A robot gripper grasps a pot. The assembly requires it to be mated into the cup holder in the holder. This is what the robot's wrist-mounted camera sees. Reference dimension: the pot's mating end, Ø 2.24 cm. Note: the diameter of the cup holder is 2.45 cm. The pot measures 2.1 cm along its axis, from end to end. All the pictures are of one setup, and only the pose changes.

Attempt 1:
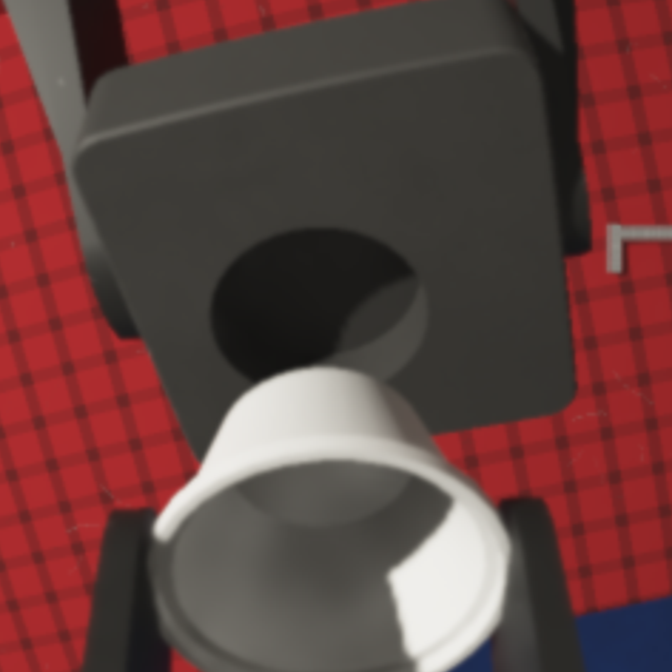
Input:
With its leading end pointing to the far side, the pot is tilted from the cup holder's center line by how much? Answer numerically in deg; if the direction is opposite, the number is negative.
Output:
4
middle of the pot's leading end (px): (321, 452)
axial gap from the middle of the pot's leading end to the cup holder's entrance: 13 mm

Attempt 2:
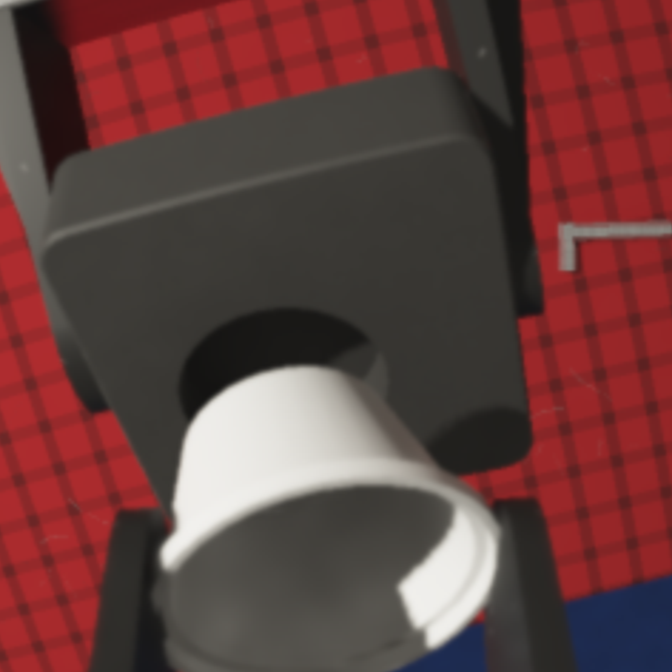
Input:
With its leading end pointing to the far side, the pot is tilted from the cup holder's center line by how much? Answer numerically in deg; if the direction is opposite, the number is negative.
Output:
-2
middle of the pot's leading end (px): (288, 444)
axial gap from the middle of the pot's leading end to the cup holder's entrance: 12 mm
